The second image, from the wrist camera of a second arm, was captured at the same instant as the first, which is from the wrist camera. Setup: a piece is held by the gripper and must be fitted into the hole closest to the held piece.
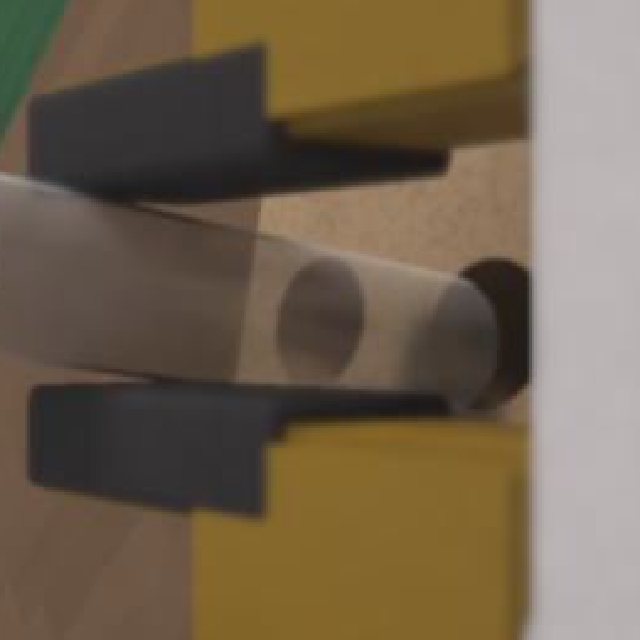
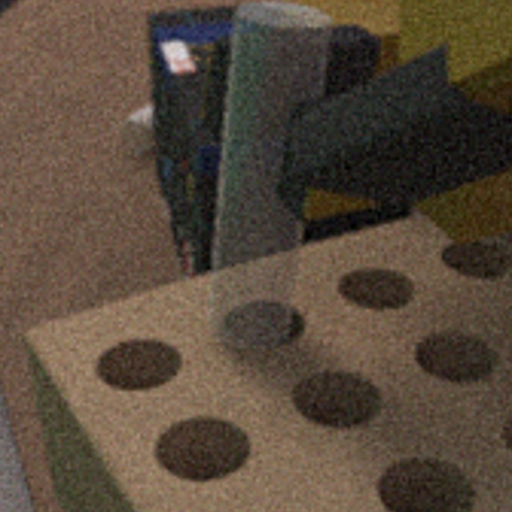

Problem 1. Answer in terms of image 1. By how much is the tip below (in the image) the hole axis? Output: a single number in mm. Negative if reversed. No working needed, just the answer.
2.0

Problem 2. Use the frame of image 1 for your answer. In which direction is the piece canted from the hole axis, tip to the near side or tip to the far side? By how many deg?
6° to the far side

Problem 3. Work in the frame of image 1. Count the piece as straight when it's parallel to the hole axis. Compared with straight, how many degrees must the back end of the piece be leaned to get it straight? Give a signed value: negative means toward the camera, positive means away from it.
+6°

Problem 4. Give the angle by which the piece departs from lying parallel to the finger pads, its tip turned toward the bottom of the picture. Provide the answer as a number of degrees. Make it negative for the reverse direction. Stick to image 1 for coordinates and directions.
7

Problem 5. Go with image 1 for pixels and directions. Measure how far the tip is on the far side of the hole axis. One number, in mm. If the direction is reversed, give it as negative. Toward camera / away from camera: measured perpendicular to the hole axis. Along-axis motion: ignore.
3.9

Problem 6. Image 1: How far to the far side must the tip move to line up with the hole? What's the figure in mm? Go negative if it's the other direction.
-3.9

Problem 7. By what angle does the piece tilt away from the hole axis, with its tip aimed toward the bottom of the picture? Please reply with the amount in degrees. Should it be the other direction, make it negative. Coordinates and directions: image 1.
0

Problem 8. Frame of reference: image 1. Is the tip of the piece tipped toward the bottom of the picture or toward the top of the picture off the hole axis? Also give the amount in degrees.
0°

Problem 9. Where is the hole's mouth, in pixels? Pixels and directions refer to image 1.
(485, 333)

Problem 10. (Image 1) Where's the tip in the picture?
(445, 347)

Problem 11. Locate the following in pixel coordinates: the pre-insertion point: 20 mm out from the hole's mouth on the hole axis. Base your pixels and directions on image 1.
(318, 299)

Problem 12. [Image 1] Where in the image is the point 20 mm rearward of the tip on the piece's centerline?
(294, 320)

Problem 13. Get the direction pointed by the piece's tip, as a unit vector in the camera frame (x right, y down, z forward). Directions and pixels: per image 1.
[0.82, 0.13, 0.56]

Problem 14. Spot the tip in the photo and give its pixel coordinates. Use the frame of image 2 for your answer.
(247, 331)

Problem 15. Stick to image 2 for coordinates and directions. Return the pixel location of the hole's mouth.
(264, 323)

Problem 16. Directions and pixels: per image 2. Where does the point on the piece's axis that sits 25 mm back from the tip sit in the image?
(262, 199)

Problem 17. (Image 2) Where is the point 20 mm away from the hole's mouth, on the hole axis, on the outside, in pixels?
(264, 222)

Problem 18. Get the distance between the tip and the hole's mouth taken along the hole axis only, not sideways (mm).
0.7

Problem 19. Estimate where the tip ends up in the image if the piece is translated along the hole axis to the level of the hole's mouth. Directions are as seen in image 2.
(247, 334)

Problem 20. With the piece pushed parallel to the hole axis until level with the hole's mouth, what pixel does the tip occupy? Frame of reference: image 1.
(450, 348)

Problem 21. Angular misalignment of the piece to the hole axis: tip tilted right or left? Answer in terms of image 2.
Left
